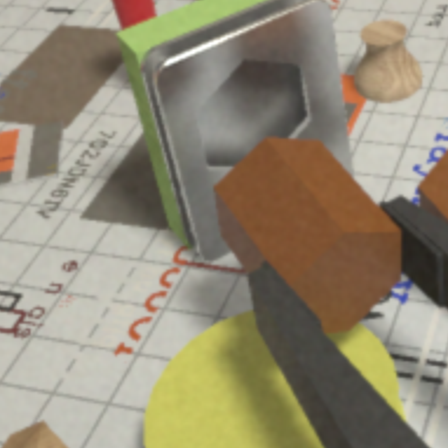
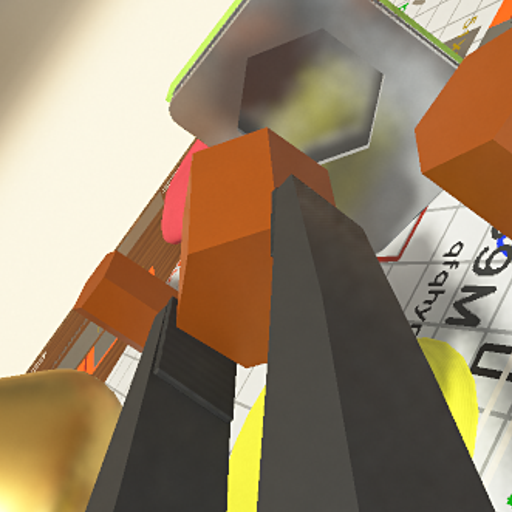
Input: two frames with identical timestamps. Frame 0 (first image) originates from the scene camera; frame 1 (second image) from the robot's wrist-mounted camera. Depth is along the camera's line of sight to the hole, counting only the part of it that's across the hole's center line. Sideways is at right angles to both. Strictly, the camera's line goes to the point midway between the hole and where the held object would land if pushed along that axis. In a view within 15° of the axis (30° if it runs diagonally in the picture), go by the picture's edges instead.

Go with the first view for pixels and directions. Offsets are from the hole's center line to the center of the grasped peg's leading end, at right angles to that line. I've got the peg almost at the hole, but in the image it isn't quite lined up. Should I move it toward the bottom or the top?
top
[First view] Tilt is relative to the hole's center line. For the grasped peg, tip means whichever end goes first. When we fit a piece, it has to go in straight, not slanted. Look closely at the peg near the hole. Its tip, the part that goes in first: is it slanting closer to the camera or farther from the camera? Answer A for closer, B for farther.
A
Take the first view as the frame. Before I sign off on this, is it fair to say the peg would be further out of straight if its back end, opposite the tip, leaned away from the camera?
Yes
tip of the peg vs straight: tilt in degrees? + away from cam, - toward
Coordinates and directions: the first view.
-5°
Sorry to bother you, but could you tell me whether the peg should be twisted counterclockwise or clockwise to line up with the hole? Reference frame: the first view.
Counterclockwise
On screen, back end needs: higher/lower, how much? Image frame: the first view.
Higher, 5°
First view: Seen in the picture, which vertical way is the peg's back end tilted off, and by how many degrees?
Down, 5°
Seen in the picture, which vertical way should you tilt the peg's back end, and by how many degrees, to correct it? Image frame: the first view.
Up, 5°
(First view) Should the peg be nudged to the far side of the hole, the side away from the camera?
Yes
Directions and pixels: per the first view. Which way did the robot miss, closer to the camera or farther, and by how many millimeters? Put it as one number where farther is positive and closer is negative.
-11.9 mm
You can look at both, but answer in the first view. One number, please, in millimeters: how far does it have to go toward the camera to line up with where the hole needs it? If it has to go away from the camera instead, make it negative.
-11.9 mm
